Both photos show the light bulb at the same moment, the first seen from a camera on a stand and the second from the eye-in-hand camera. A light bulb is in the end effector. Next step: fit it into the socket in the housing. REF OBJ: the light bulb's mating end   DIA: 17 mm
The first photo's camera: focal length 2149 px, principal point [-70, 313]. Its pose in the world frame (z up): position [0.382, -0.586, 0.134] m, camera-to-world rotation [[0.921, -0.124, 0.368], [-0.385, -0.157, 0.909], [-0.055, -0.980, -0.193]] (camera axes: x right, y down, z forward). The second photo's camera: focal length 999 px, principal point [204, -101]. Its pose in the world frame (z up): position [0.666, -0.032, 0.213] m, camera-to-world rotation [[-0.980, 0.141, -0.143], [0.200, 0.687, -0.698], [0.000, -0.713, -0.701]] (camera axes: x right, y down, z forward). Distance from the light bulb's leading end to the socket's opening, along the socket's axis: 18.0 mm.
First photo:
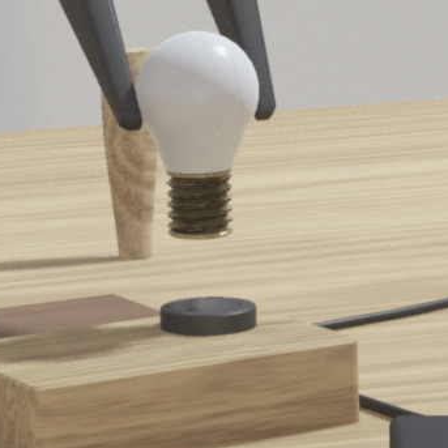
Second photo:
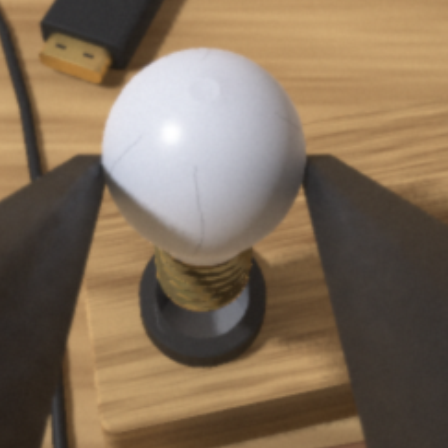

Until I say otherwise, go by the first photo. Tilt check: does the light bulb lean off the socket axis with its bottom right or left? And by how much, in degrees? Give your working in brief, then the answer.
Bottom at [200, 233]
50 mm back along its center line: [195, 37]
If it were straight, that would be at [194, 36]
The difference has a component of 1.5 px right
At about 4.03 px/mm, that's 1.5 / 4.03 = 0.4 mm
Its rear end leans asin(0.4 / 50) = 0° that way
Answer: 0 degrees
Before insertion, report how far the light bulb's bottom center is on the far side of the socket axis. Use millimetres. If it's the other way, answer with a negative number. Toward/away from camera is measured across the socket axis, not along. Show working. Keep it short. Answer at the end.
The first photo: bottom at [200, 233], socket at [207, 305]
The second photo: bottom at [203, 267], socket at [202, 290]
Let g be the gap along the axis, d the offset away from the first photo's camera, and s the offset to the right in the first photo
s ≈ -1.4 mm
In the first photo it looks 18.3 mm out along the axis: 0.98 g + 0.19 d = 18.3
In the second photo it looks 3.9 mm out along the axis: 0.41 g - 0.87 d + 0.28 s = 3.9
Solving: g = 18.0 mm, d = 3.5 mm
Answer: 3.5
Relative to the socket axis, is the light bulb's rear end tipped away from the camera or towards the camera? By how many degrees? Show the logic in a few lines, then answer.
If it were straight, the light bulb would be seen about 81° from end-on
It's seen about 79° from end-on
Its rear end leans 81 - 79 = 2° towards the camera, so its bottom points away from the camera
Answer: 2 degrees towards
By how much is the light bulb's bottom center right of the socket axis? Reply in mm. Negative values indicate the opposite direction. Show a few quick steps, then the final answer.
Bottom at [200, 233], socket at [207, 305]
Gap along the axis ≈ 18.0 mm
Pushed straight in, it lands at [202, 303]
Its miss has a component of 5.3 px left
Scale that way ≈ 3.94 px/mm
Offset = 5.3 / 3.94 = 1.3 mm
Answer: -1.3
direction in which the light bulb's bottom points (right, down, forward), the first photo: [0.05, 0.97, 0.23]
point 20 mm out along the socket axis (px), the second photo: [202, 241]
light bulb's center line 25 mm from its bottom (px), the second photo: [203, 190]
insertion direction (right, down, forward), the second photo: [0.00, 0.71, 0.70]
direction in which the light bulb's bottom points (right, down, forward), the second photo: [0.00, 0.74, 0.68]
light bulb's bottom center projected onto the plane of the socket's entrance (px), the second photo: [203, 310]
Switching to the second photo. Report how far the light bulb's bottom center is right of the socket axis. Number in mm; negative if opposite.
0.2
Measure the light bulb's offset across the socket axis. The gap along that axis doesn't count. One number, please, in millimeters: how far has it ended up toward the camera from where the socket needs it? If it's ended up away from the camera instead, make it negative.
+3.8 mm
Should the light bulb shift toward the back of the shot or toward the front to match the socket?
Toward the back
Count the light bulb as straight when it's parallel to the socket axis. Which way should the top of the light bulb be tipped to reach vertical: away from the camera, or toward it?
toward
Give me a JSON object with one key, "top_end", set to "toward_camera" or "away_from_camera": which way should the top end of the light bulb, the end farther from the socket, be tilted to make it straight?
{"top_end": "toward_camera"}
